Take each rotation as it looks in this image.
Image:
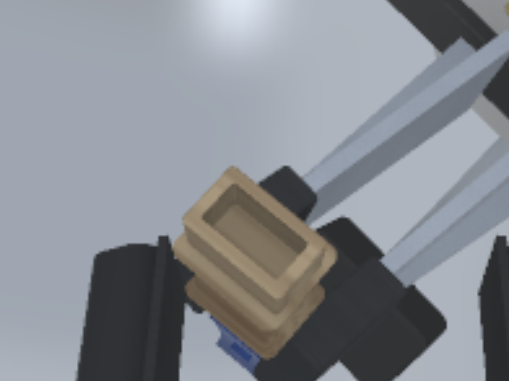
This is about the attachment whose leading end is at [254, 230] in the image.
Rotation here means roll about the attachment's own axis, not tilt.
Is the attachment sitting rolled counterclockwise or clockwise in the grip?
Counterclockwise
